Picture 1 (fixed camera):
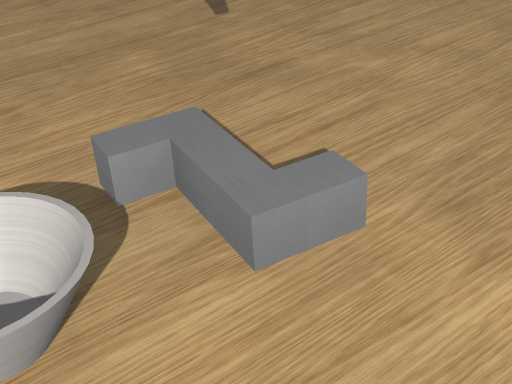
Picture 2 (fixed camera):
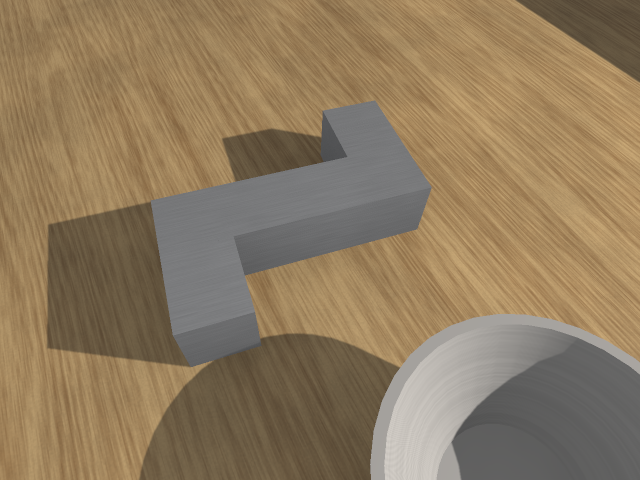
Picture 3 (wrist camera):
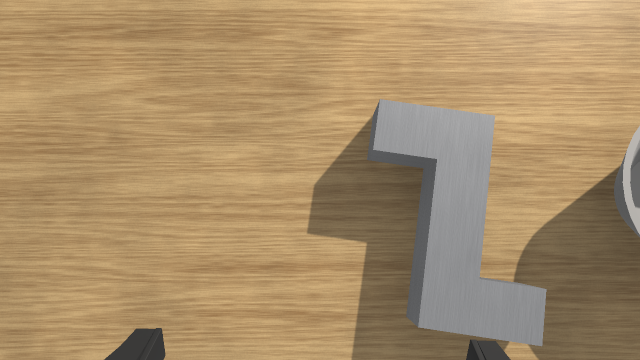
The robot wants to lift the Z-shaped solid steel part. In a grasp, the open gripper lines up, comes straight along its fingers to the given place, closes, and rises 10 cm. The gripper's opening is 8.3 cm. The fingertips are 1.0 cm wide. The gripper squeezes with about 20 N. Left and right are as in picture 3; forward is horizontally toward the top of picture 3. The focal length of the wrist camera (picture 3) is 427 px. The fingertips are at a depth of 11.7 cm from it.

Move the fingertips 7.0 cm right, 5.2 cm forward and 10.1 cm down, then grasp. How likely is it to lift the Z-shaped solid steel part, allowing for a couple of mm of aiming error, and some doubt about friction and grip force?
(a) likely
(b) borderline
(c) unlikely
a

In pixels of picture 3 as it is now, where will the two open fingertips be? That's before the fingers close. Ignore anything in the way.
(371, 192) and (529, 198)

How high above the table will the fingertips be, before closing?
1.2 cm
